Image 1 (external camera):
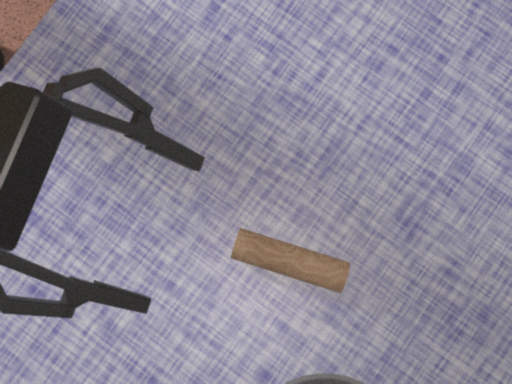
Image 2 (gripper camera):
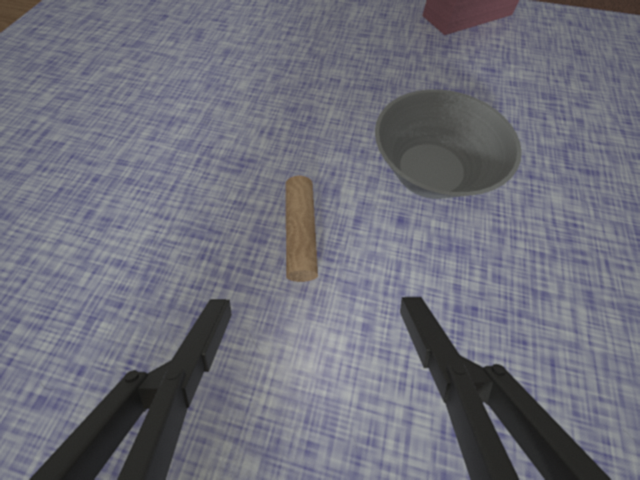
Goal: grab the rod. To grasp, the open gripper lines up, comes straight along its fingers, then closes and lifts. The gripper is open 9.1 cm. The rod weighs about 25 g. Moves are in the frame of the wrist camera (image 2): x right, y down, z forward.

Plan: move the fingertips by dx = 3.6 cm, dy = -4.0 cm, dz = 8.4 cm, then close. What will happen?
A finger hits the rod on the way in.

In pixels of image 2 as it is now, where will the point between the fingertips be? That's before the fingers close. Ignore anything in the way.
(361, 234)

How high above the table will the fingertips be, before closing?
1.7 cm

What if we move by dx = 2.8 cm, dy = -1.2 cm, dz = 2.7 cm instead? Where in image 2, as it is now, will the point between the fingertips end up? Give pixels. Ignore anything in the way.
(361, 278)

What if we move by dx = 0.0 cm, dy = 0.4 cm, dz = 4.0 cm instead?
(316, 299)

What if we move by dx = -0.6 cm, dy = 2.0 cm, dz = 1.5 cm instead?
(306, 333)

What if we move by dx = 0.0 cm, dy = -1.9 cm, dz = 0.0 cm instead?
(316, 269)

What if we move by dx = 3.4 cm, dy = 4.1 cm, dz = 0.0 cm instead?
(379, 382)

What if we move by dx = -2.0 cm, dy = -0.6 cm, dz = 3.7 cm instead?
(286, 285)

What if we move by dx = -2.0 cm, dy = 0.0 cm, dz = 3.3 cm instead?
(285, 294)

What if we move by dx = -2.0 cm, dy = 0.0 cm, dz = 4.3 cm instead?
(286, 292)
